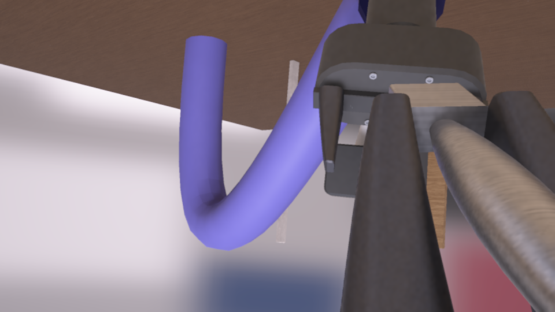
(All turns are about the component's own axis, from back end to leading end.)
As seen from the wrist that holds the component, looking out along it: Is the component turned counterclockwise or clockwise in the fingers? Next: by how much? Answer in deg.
0°
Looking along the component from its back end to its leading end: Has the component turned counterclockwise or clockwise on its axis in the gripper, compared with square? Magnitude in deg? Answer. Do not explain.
0°
